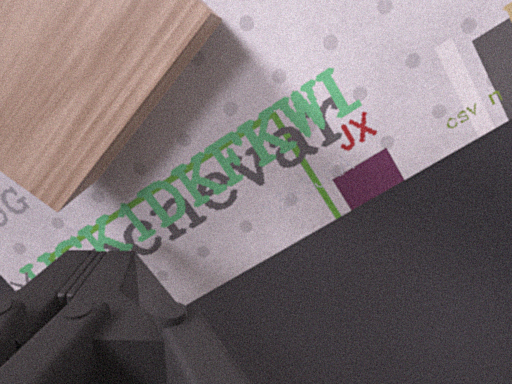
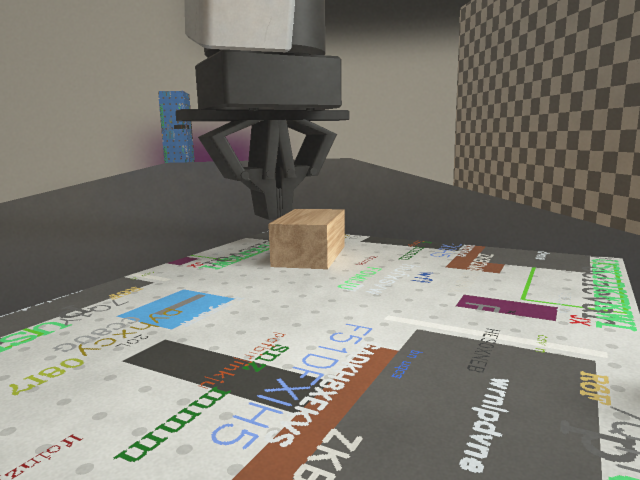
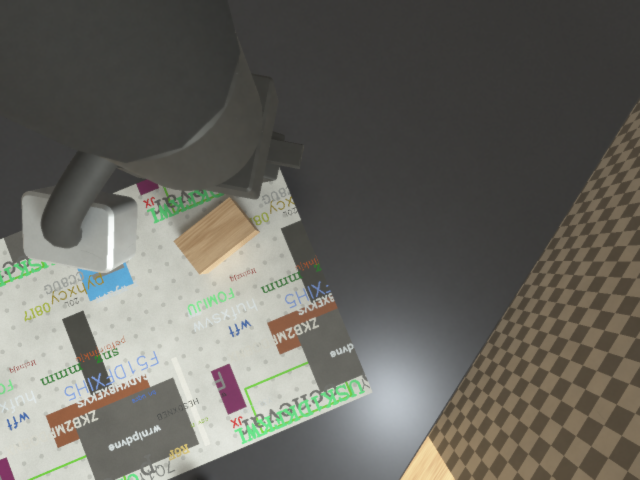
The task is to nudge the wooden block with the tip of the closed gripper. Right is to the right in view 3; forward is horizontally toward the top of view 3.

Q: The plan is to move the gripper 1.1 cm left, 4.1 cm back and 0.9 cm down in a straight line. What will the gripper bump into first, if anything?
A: The wooden block
